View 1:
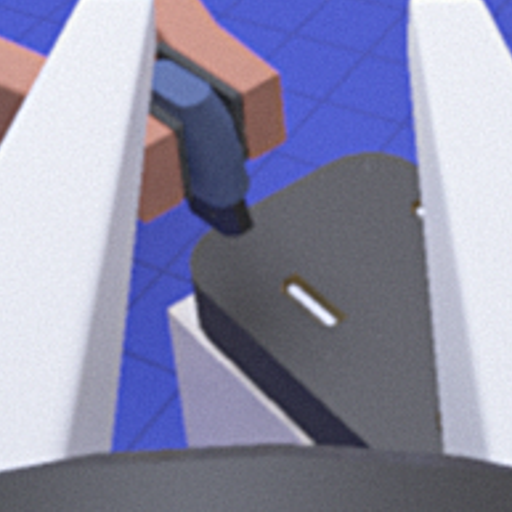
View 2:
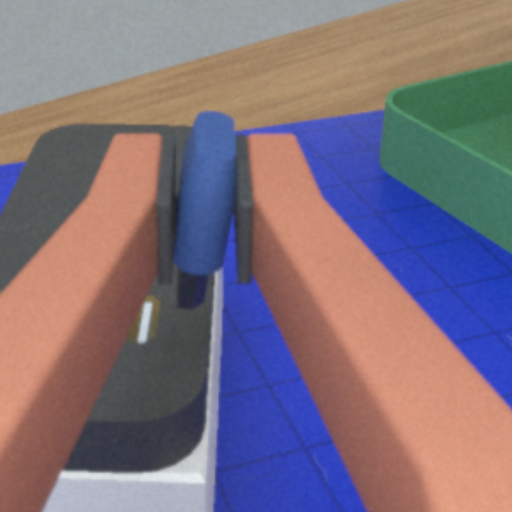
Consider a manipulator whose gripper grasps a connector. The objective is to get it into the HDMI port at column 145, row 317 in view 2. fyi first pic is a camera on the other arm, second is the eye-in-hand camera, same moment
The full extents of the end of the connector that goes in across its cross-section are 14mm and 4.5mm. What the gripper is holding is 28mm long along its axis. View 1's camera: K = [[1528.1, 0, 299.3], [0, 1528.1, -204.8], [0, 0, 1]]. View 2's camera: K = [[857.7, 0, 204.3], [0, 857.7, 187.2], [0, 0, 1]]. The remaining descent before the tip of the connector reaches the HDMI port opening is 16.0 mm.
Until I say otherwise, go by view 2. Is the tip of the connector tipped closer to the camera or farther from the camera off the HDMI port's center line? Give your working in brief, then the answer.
Tip at (190, 282)
20 mm back along its center line: (207, 180)
If it were straight, that would be at (189, 175)
The difference has a component of 3.9 px closer to the camera
At about 3.14 px/mm, that's 3.9 / 3.14 = 1.2 mm
Its tail end leans asin(1.2 / 20) = 3° that way, so its tip points farther from the camera
Answer: Farther
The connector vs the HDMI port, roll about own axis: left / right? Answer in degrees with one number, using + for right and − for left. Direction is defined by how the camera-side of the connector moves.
+3
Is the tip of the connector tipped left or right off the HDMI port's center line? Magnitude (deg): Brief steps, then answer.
Tip at (190, 282)
20 mm back along its center line: (207, 180)
If it were straight, that would be at (189, 175)
The difference has a component of 17.8 px right
At about 6.54 px/mm, that's 17.8 / 6.54 = 2.7 mm
Its tail end leans asin(2.7 / 20) = 8° that way, so its tip points left
Answer: 8° left
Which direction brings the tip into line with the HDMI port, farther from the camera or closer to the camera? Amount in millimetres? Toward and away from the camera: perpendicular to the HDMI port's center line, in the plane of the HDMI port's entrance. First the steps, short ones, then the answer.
View 2: tip at (190, 282), HDMI port at (145, 317)
View 1: tip at (218, 217), HDMI port at (310, 301)
Let g be the gap along the axis, d the offset away from view 2's camera, and s the offset to the right in view 2
s ≈ 8.1 mm
In view 2 it looks 5.3 mm out along the axis: 0.79 g + 0.61 d - 0.02 s = 5.3
In view 1 it looks 14.4 mm out along the axis: 0.74 g - 0.52 d - 0.43 s = 14.4
Solving: g = 15.9 mm, d = -11.7 mm
Answer: 11.7 mm farther
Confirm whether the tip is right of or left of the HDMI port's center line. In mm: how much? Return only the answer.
8.1 mm right
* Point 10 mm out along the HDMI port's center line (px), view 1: (306, 253)
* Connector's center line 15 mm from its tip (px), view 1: (195, 147)
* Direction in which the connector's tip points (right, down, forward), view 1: [0.22, 0.87, 0.44]
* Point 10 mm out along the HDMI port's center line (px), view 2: (143, 273)
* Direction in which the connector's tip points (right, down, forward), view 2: [-0.14, 0.84, 0.53]
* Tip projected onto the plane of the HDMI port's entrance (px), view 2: (191, 358)
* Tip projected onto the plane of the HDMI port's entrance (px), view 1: (227, 293)
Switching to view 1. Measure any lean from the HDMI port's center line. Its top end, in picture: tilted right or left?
left
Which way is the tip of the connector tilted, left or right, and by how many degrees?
Right, 8 degrees
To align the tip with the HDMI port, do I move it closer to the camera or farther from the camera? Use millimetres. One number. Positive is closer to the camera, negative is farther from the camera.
+4.3
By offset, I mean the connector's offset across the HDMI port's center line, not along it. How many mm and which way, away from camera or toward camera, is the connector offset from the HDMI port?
4.3 mm away from the camera.
